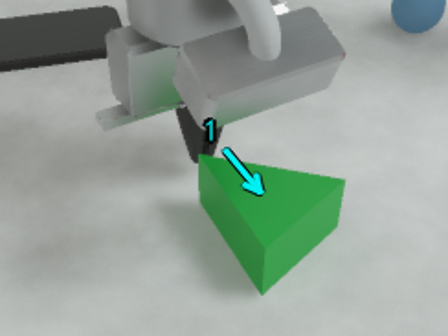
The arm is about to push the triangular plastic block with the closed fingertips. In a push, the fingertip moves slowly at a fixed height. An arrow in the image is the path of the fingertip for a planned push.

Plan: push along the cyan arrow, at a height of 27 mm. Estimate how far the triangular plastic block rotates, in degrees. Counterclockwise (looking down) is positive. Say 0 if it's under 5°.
22
